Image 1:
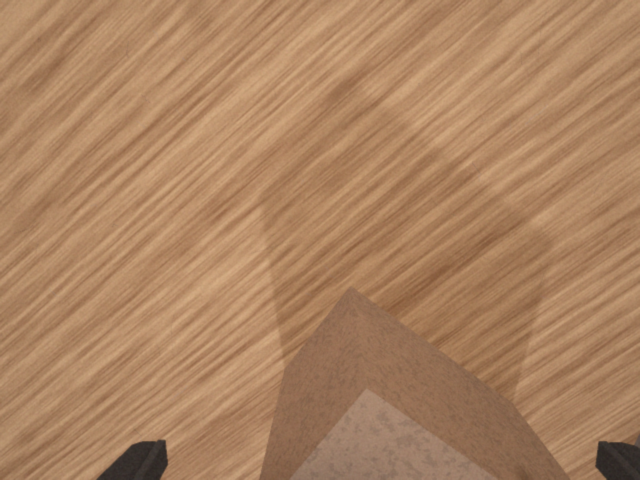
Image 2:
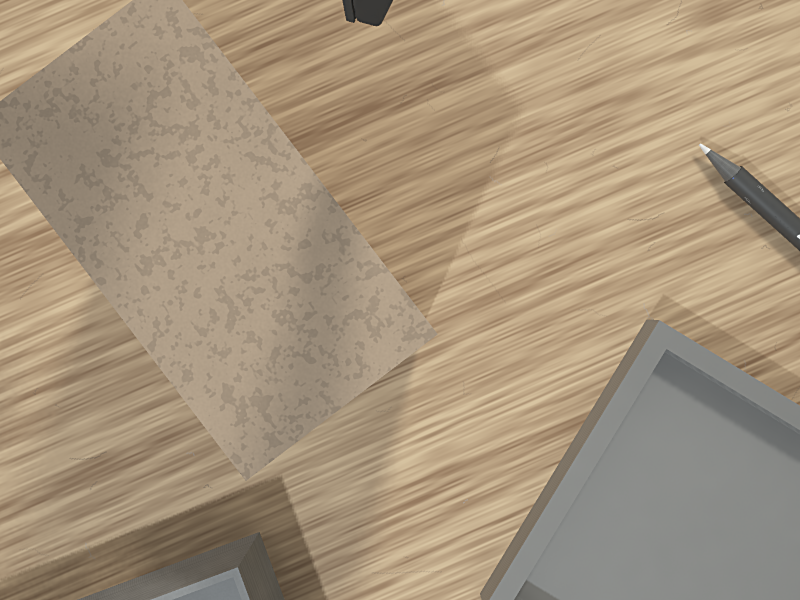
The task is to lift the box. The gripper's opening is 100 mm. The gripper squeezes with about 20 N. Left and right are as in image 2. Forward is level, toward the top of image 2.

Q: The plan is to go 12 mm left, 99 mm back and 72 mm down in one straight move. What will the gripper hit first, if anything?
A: The box
